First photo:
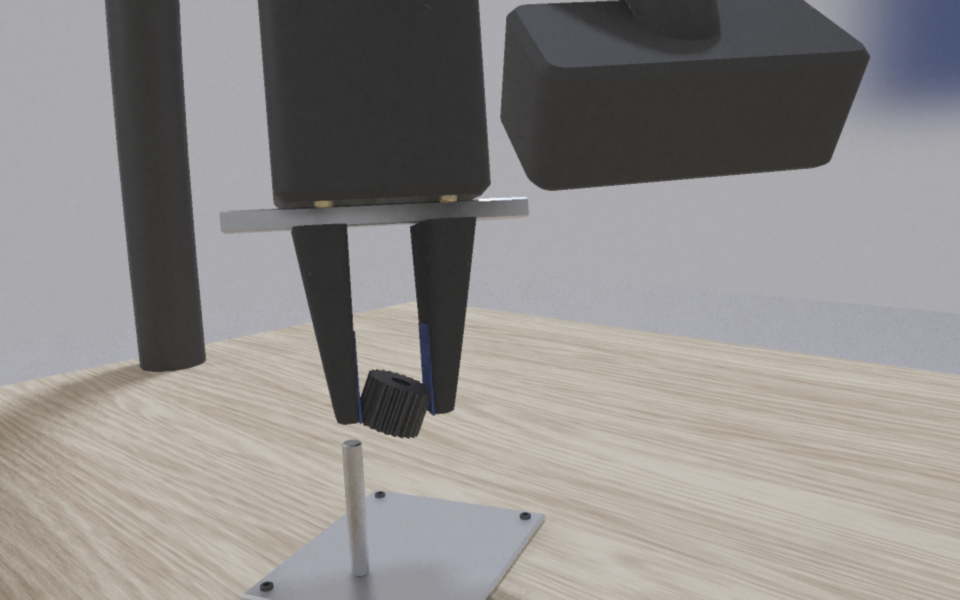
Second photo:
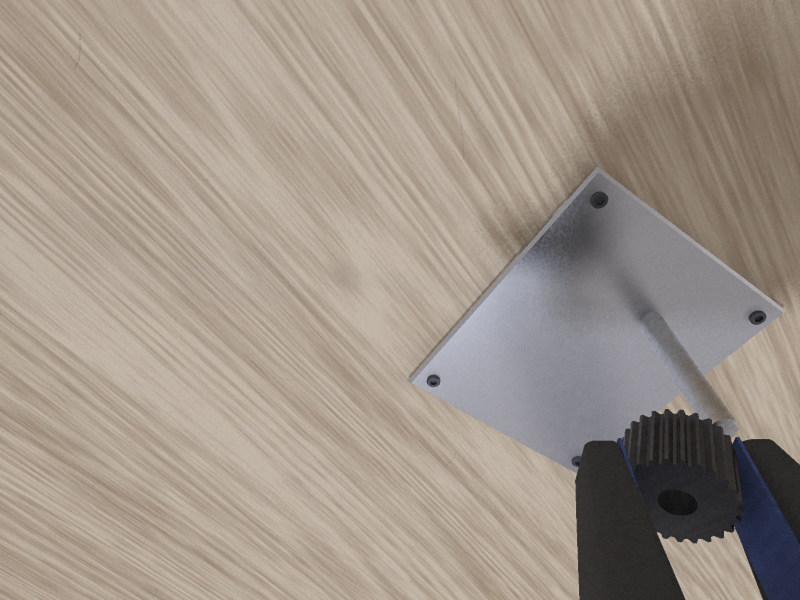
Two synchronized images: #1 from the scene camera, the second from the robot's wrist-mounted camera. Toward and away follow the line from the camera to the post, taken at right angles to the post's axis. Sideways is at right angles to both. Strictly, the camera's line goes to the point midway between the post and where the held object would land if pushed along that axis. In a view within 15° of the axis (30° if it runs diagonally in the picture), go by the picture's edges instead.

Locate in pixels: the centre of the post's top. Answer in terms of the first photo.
(351, 442)
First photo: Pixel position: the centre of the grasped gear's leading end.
(386, 424)
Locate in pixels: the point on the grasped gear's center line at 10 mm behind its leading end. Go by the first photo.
(397, 393)
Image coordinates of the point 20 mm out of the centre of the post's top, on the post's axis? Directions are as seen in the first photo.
(347, 376)
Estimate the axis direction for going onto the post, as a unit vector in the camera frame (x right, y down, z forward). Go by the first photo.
[0.04, 0.98, 0.18]
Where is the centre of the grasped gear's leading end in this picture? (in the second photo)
(676, 449)
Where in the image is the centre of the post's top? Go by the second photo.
(724, 431)
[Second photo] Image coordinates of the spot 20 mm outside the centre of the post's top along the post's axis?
(781, 517)
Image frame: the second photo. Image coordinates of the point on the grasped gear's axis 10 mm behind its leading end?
(677, 487)
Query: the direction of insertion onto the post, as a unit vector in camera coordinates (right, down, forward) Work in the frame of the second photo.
[0.04, -0.52, 0.85]
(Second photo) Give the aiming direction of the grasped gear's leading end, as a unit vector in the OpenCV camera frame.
[0.40, -0.47, 0.78]
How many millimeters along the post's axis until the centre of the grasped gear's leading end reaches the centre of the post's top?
3.8 mm
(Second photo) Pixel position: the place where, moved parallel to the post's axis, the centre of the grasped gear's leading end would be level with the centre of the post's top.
(669, 435)
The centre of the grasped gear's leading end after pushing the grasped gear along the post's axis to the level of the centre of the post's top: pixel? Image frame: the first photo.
(387, 436)
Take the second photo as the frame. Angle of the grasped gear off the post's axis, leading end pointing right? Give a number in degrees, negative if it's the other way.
+17
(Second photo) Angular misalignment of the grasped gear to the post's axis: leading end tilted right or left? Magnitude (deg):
17° right
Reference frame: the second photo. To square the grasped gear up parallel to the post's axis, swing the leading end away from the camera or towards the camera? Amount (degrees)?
13° towards
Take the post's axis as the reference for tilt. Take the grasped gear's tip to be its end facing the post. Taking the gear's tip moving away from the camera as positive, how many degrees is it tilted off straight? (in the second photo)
13°
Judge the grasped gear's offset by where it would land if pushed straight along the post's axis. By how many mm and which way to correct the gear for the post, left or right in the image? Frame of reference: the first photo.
10.5 mm left
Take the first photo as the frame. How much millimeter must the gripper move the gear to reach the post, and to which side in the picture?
10.5 mm to the left
